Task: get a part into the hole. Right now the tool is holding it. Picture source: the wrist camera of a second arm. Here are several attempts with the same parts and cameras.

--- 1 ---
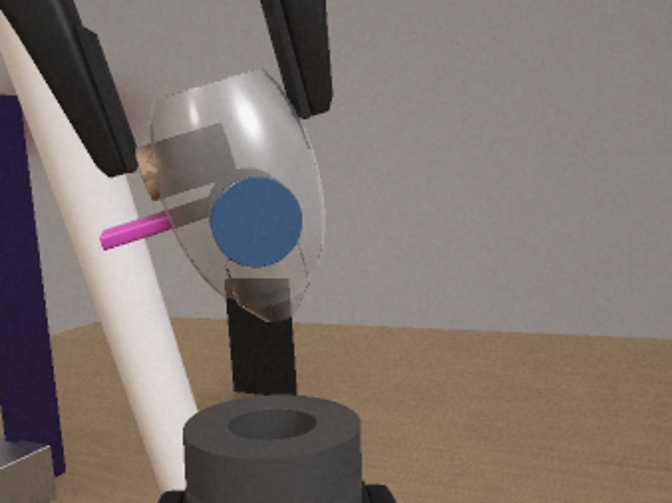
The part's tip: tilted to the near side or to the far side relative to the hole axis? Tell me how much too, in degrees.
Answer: far side, 10°

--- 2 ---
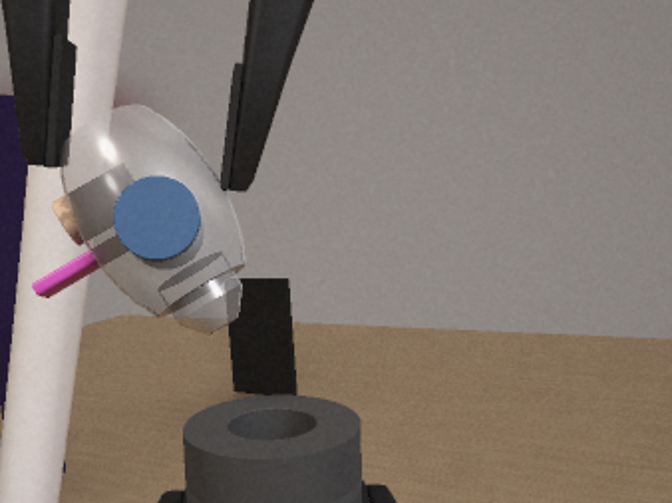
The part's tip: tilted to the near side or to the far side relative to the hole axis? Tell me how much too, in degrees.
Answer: near side, 13°

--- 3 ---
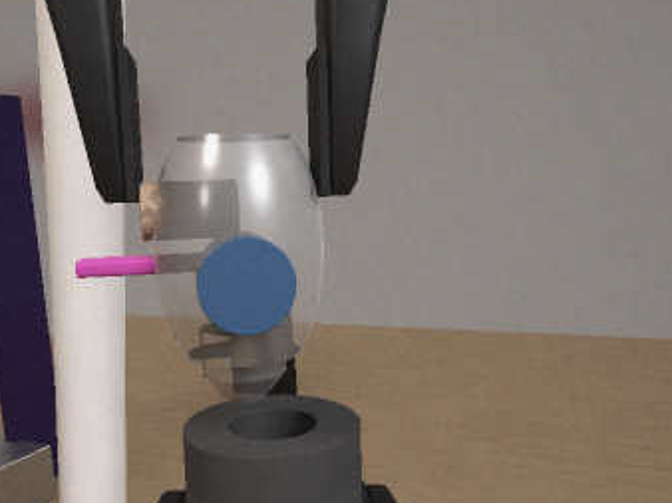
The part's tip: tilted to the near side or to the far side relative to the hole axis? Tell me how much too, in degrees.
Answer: 0°

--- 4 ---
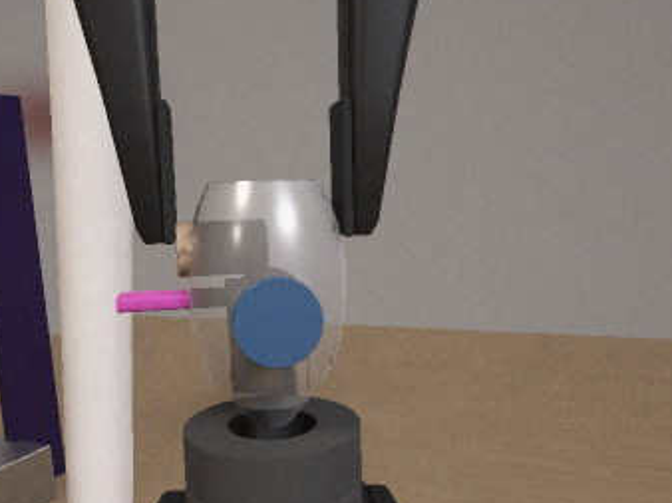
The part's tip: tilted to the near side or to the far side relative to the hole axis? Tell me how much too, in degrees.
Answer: 0°

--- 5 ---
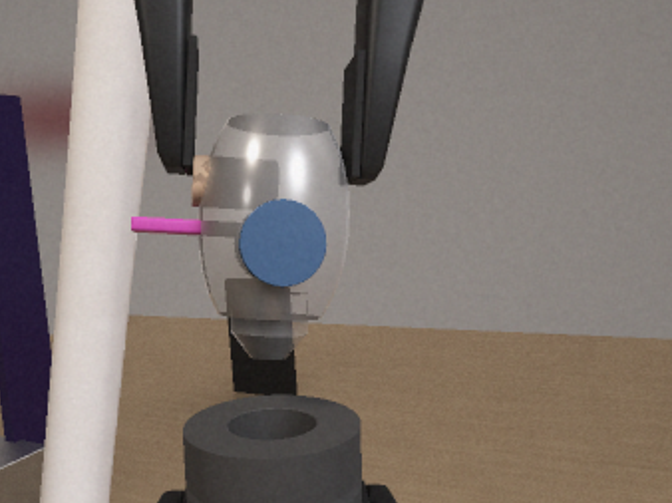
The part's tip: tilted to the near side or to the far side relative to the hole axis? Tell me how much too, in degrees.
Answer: near side, 6°

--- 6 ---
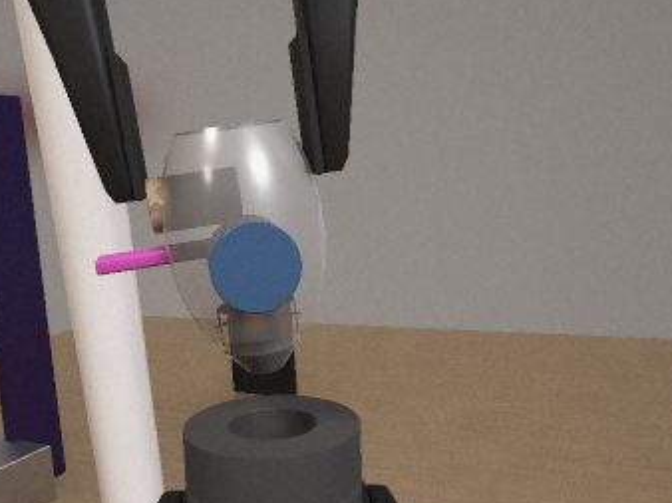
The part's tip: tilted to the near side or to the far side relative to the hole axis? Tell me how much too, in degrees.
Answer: far side, 3°

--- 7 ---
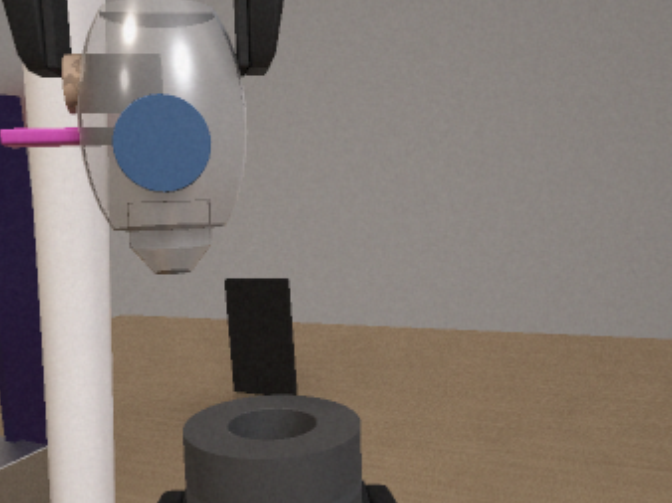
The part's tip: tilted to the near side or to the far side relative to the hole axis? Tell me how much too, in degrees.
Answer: 0°

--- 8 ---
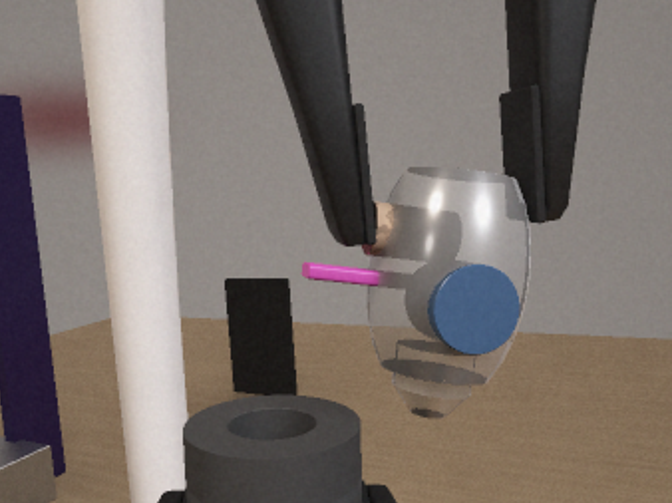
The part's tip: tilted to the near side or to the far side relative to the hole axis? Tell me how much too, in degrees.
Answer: near side, 4°
